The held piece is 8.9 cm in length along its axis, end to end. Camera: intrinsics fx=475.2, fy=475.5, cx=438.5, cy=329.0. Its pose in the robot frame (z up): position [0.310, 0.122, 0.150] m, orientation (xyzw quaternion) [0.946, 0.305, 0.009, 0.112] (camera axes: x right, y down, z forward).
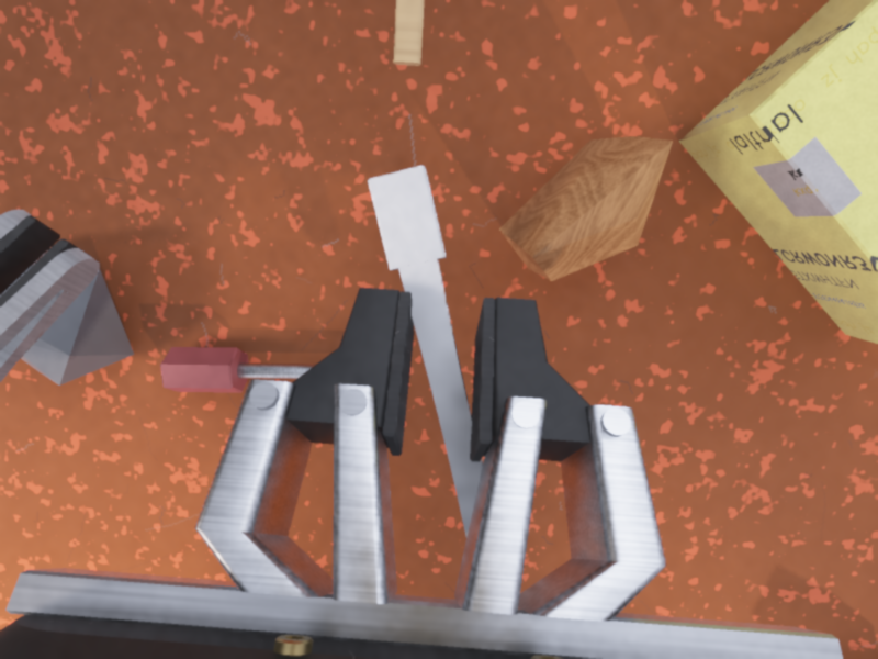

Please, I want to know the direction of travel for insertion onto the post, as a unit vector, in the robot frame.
[-0.52, 0.85, 0.00]
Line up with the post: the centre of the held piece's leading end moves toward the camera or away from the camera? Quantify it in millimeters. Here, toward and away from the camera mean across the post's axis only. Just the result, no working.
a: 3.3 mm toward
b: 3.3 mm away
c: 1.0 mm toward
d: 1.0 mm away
b
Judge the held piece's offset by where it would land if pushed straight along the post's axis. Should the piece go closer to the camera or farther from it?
Farther
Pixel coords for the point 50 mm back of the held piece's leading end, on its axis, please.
x=454, y=412
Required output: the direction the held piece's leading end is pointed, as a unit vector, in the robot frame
[-0.75, 0.65, -0.08]
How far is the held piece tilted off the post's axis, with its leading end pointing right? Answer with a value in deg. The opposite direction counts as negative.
-17
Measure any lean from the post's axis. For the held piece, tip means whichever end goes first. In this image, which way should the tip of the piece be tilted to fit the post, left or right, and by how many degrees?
Right, 17 degrees
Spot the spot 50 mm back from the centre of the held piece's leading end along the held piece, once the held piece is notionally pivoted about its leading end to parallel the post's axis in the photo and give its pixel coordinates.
x=386, y=409
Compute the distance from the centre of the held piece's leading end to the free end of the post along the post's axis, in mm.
21.5 mm
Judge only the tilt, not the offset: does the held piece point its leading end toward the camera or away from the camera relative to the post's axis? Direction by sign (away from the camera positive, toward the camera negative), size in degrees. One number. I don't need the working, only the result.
7
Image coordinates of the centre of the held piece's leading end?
x=397, y=175
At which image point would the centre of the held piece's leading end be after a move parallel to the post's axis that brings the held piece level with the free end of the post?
x=403, y=57
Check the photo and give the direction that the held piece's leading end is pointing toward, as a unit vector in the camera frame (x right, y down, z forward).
[-0.23, -0.97, -0.12]
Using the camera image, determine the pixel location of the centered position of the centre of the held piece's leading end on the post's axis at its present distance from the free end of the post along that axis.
x=401, y=177
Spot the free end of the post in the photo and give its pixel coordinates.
x=407, y=63
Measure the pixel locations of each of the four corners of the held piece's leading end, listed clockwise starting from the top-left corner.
x=366, y=178, x=424, y=164, x=426, y=172, x=373, y=185
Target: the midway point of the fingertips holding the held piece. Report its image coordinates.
x=446, y=315
